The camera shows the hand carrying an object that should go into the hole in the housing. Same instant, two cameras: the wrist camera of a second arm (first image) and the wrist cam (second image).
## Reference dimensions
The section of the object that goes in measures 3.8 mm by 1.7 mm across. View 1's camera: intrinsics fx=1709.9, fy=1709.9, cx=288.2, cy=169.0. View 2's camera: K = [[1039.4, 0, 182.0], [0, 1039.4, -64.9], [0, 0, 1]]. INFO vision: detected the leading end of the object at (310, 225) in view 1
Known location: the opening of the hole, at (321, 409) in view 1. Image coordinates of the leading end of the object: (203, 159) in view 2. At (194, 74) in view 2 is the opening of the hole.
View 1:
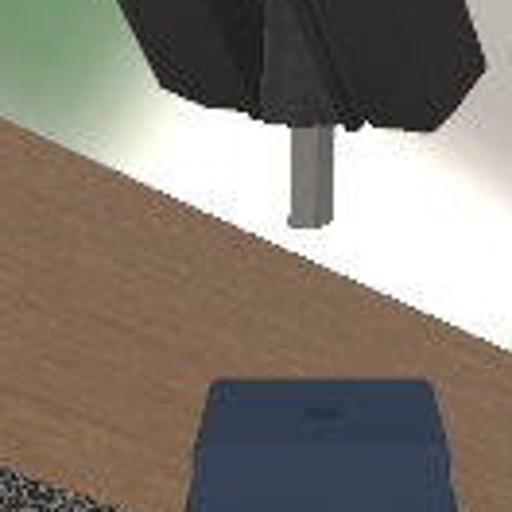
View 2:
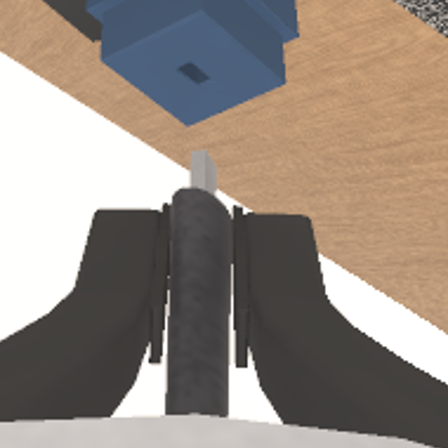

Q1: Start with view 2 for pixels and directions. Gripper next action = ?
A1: Roll the object 17.7 degrees anticlockwise, as seen from its tail end. Move the object 1.0 mm to the left. Then slide it straight in.
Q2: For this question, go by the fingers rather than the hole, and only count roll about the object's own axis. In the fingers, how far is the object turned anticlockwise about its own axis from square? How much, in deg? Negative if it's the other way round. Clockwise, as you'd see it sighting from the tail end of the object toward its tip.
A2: 19.8
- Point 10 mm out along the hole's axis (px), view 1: (321, 250)
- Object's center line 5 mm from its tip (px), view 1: (312, 145)
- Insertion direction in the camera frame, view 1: [0.00, 0.99, 0.12]
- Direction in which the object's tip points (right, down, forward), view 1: [-0.03, 0.99, 0.14]
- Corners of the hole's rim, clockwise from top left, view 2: (177, 69), (190, 63), (210, 79), (197, 86)
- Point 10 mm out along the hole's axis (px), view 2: (194, 147)
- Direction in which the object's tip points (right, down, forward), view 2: [0.04, -0.71, 0.71]
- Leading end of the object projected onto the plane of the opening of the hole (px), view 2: (202, 75)
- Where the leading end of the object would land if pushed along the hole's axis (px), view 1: (310, 406)
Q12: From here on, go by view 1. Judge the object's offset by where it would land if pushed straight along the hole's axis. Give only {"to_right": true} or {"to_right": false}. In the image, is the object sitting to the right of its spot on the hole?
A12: {"to_right": false}
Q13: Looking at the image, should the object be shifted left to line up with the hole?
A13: No
